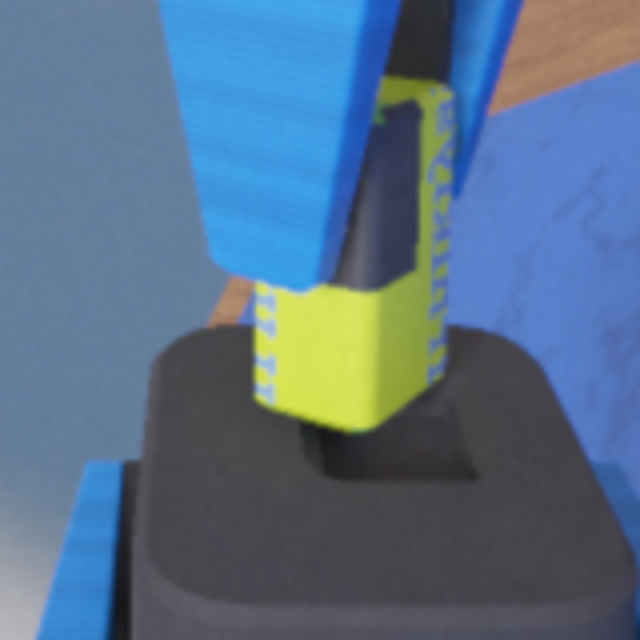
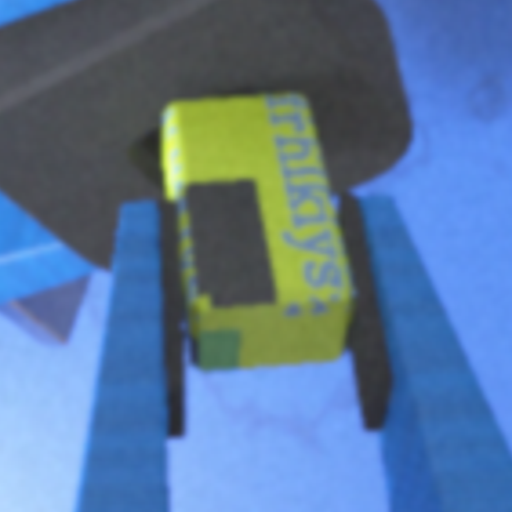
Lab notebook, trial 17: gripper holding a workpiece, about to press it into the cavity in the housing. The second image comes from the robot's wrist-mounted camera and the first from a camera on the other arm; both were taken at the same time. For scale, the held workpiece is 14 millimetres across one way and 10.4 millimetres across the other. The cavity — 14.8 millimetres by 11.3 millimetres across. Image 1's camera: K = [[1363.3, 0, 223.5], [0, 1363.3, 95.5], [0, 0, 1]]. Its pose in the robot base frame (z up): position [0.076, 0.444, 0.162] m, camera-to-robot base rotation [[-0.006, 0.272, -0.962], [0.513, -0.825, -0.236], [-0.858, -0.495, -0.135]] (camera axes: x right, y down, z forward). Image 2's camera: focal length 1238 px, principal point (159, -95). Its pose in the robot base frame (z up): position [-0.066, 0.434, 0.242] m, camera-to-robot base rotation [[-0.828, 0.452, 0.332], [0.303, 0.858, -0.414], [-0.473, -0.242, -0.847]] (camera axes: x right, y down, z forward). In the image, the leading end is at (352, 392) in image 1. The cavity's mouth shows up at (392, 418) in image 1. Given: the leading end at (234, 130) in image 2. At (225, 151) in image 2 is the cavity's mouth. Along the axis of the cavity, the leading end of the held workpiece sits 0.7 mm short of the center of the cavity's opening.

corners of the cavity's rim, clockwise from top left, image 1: (312, 373), (449, 373), (483, 470), (326, 470)
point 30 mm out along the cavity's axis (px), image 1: (408, 38)
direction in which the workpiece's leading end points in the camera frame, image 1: [0.00, 0.98, 0.20]
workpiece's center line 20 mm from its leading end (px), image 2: (264, 296)
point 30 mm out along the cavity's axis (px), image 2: (247, 427)
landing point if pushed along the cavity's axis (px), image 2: (233, 125)
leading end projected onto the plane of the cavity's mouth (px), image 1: (351, 400)
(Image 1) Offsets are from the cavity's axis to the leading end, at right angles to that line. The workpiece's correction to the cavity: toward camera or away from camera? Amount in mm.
Toward camera, 2.5 mm.
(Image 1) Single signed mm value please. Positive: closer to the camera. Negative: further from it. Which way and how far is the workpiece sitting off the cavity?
-2.5
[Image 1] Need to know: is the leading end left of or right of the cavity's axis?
left
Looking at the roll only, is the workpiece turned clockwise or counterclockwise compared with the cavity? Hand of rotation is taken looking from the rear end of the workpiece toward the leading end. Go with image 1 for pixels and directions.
clockwise
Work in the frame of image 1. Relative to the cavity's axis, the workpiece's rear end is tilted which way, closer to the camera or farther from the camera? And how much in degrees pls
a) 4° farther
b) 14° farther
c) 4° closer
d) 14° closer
a
